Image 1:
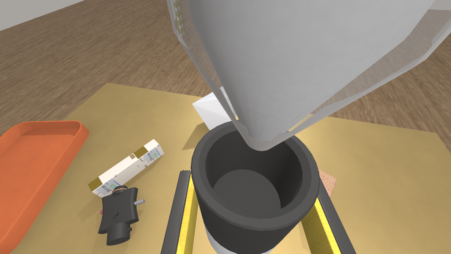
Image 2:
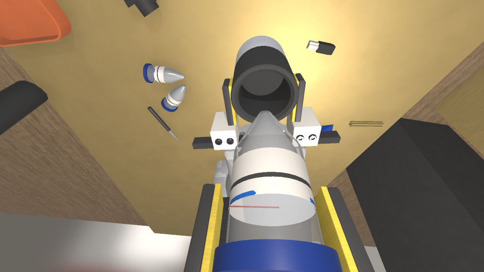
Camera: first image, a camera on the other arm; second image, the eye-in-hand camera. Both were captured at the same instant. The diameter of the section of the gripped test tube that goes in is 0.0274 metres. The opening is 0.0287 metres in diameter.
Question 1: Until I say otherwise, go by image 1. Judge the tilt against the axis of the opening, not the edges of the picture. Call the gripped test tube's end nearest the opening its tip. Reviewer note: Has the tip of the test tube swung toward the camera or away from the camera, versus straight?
The tip has swung 5° away from the camera.
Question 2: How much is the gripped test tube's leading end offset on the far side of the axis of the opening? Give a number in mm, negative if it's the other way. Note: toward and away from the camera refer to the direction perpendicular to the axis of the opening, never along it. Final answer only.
-2.7
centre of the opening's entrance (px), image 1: (253, 159)
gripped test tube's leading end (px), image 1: (259, 138)
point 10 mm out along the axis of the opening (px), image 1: (258, 136)
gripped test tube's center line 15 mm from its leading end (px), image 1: (271, 83)
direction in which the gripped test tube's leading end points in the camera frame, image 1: [0.02, 0.65, 0.76]
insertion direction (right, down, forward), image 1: [0.00, 0.72, 0.70]
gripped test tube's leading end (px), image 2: (265, 115)
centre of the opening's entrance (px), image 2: (264, 98)
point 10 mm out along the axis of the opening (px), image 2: (265, 108)
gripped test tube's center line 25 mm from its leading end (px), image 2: (267, 155)
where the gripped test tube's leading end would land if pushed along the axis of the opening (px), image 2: (263, 102)
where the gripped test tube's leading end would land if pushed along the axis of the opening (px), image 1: (253, 167)
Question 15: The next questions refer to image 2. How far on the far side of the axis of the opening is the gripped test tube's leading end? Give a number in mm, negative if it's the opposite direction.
2.6
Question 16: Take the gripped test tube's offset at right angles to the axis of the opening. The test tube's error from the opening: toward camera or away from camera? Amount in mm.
Away from camera, 2.6 mm.
